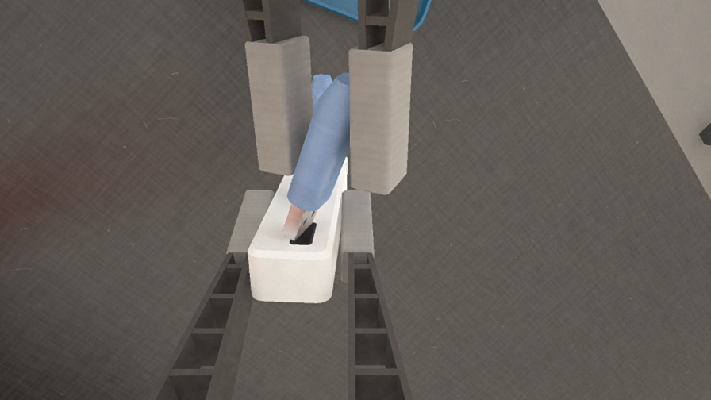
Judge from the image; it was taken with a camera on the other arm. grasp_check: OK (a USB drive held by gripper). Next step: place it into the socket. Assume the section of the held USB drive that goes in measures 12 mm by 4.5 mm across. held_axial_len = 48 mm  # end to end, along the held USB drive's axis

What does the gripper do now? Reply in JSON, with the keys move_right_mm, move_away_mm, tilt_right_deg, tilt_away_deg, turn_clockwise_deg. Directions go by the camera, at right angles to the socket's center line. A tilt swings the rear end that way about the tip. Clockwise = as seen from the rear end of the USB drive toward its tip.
{"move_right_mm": 1.7, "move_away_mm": -1.0, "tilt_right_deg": -17, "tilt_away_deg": 13, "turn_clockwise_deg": -19}

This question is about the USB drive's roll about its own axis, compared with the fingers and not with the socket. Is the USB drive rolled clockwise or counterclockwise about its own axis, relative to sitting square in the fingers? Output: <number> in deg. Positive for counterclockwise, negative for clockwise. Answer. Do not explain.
2.7

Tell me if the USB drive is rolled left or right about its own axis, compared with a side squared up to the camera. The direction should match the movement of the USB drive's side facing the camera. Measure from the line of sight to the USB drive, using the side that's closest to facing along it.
left

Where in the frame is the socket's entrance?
(303, 233)

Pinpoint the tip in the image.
(297, 228)

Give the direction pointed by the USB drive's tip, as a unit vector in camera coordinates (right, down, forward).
[-0.34, 0.77, 0.54]

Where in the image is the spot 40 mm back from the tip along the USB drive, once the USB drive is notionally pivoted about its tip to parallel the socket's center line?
(292, 92)

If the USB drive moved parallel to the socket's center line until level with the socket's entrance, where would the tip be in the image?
(297, 231)

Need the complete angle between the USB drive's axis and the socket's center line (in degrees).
21.2°
